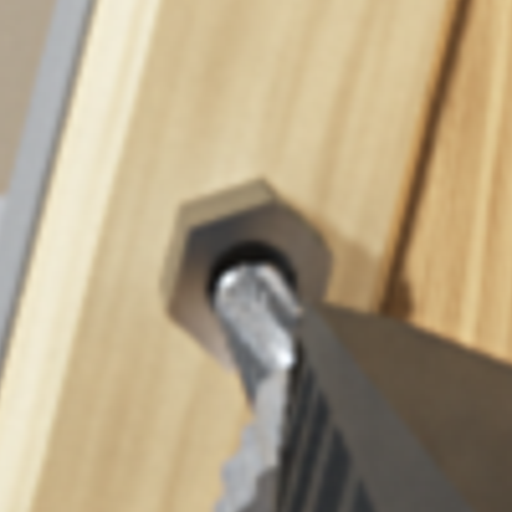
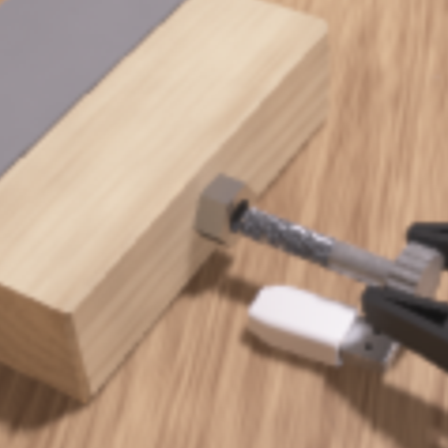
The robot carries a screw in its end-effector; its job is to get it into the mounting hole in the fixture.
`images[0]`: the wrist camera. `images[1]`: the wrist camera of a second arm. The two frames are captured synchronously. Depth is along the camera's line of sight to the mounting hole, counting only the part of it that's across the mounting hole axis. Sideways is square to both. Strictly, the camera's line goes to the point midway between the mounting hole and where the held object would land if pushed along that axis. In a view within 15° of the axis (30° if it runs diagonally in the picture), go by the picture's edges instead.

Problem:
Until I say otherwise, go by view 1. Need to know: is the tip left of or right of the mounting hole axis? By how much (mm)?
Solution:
0.4 mm left

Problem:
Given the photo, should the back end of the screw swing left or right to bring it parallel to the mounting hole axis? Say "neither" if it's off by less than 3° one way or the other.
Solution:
neither
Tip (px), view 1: (254, 303)
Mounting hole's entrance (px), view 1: (251, 286)
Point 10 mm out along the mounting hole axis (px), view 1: (267, 322)
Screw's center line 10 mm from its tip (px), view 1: (270, 340)
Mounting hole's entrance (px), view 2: (239, 216)
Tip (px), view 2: (247, 221)
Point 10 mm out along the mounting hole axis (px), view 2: (273, 229)
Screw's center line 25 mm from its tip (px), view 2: (334, 255)
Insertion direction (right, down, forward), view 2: [-0.89, -0.34, 0.30]
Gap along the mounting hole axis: 2.9 mm
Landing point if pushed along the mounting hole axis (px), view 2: (237, 217)
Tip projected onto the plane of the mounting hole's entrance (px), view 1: (249, 293)

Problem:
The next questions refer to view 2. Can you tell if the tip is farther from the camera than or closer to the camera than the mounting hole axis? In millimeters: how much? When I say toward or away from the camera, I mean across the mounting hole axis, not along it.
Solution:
0.4 mm closer
